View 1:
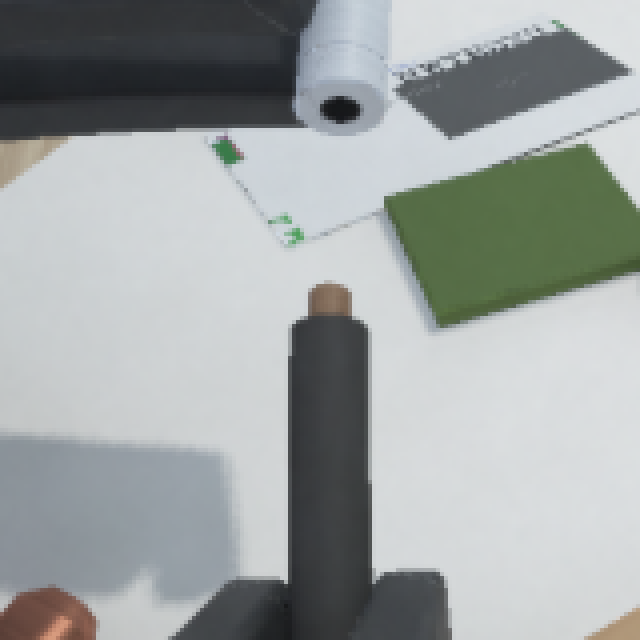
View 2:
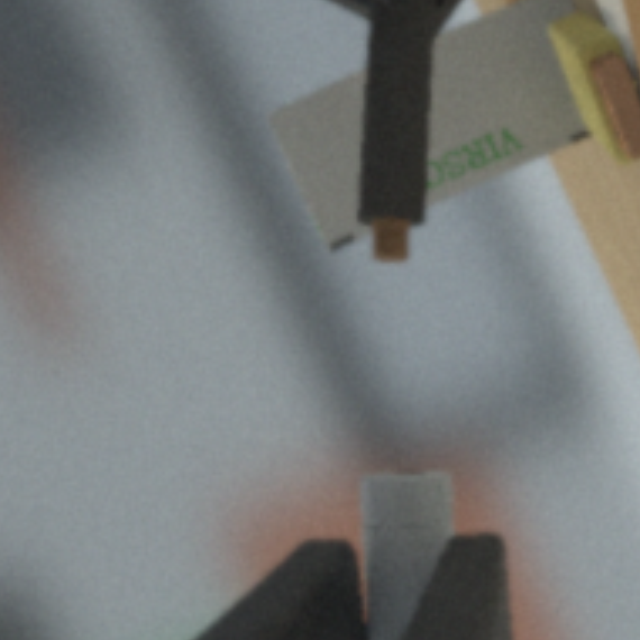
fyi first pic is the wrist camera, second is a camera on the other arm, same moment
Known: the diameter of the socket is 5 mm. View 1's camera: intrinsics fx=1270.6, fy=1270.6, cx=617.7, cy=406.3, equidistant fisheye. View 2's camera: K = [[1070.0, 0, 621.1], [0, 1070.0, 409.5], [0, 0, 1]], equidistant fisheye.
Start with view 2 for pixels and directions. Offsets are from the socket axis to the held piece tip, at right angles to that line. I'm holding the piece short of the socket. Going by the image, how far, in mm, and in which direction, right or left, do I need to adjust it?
1.2 mm, right
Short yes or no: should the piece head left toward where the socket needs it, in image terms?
No
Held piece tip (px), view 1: (329, 292)
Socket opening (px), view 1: (340, 110)
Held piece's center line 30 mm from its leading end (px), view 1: (330, 570)
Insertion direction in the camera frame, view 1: [-0.08, -0.90, 0.43]
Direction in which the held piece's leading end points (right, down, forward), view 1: [-0.09, -0.92, 0.39]
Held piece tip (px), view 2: (390, 259)
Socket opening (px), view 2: (405, 474)
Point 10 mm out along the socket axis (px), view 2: (402, 389)
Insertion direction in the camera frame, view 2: [0.03, 1.00, -0.01]
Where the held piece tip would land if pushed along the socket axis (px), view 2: (395, 474)
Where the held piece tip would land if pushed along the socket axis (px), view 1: (339, 103)
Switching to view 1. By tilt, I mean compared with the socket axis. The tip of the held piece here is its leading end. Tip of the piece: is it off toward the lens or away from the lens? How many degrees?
Toward the lens, 2°
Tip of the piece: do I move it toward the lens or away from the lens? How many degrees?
Away from the lens, 2°
